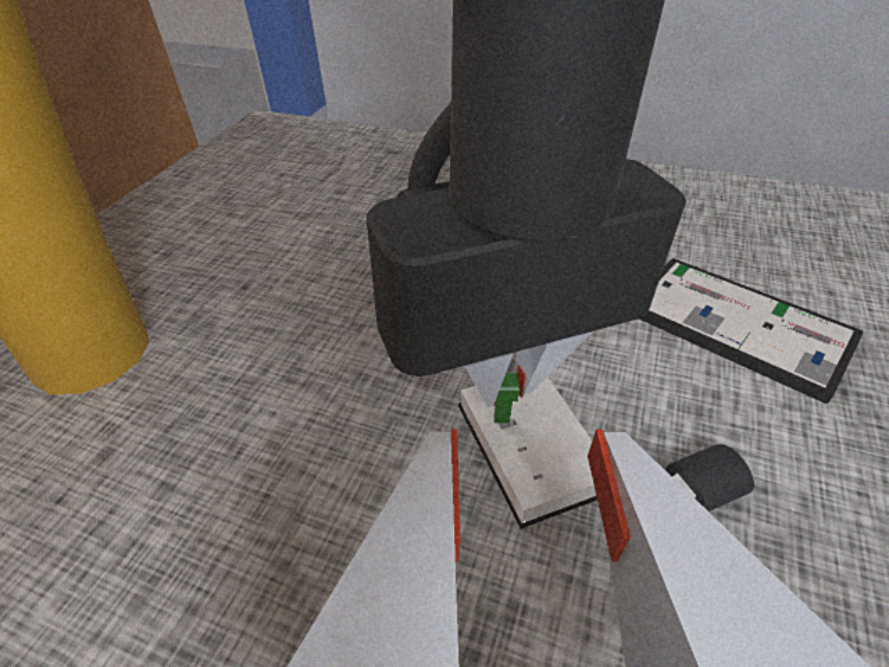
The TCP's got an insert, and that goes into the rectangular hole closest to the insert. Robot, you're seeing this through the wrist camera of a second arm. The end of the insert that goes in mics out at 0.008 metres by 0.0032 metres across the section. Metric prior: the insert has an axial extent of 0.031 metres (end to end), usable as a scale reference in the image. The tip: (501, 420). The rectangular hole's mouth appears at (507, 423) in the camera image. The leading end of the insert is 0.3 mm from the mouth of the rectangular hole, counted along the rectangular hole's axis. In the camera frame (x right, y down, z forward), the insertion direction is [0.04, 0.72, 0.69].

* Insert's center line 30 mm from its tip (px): (506, 381)
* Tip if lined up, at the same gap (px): (507, 423)
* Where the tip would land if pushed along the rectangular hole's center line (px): (501, 420)
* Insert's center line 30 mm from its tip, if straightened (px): (504, 381)

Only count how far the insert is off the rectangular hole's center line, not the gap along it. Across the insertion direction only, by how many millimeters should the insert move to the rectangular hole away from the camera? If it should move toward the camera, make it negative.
-1.5 mm

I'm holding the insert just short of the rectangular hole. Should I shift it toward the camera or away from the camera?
I should shift it toward the camera.

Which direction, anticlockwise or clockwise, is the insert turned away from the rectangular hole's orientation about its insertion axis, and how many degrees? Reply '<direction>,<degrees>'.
clockwise,20

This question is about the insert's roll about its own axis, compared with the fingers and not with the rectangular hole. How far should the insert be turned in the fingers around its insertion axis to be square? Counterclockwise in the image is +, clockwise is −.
20°
